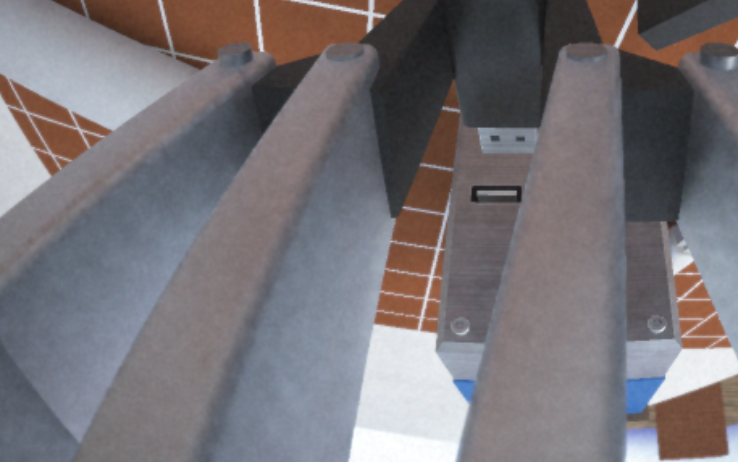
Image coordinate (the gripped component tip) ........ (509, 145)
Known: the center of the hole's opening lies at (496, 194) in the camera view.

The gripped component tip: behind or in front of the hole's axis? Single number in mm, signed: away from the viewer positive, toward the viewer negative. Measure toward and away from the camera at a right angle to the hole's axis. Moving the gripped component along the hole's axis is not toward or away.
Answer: 0.6
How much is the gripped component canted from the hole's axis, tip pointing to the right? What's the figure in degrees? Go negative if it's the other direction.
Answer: 0
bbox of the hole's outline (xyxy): [470, 185, 521, 202]
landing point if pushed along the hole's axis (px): (514, 189)
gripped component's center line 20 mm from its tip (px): (503, 85)
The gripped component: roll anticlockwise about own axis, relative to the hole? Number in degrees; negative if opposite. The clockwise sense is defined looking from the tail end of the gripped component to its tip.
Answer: -1
